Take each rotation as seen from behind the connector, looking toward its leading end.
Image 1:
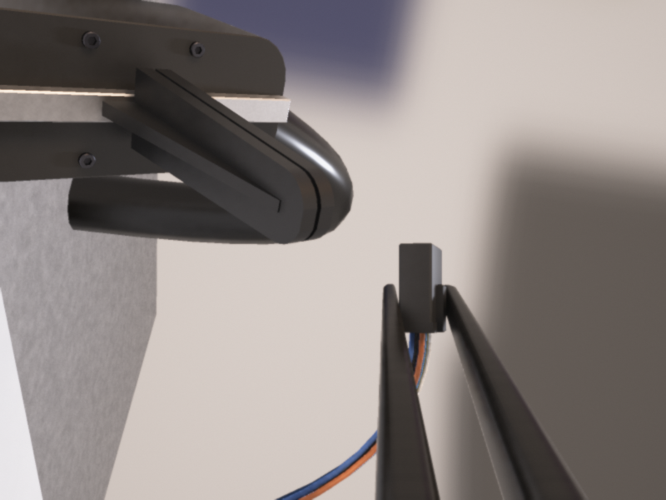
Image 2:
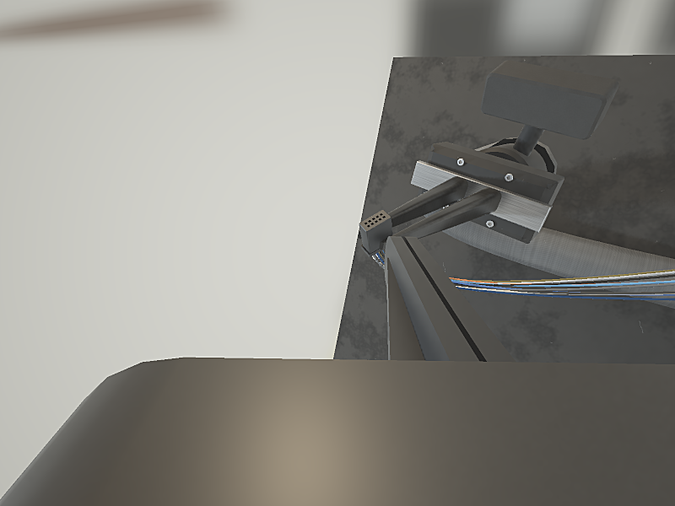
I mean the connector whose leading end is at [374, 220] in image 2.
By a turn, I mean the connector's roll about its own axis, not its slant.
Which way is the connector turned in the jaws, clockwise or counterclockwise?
counterclockwise
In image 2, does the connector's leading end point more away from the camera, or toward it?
toward
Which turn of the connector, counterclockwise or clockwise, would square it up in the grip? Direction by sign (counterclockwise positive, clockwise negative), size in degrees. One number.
-19
